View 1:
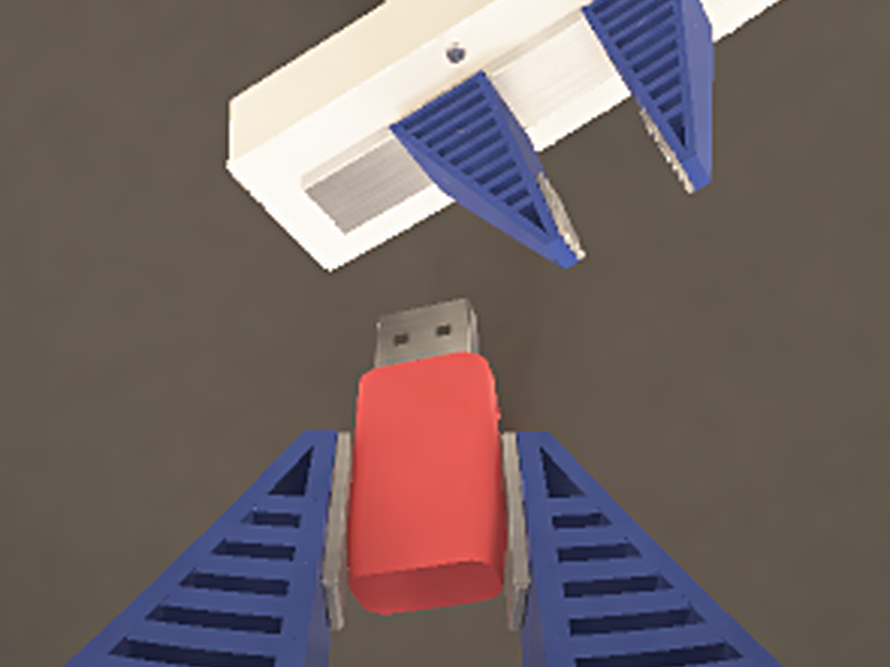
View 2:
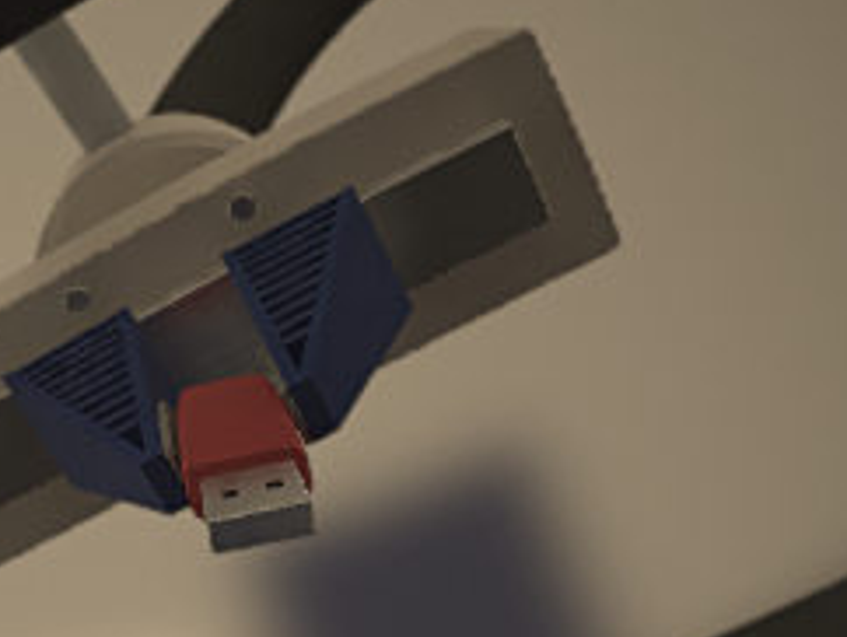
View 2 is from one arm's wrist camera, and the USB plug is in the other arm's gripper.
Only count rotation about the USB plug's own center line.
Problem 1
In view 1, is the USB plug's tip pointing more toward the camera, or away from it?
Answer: Away
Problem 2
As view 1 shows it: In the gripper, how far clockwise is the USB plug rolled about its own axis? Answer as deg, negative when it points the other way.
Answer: -16
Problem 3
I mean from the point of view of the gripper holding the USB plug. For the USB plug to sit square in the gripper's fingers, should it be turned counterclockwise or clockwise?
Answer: Clockwise
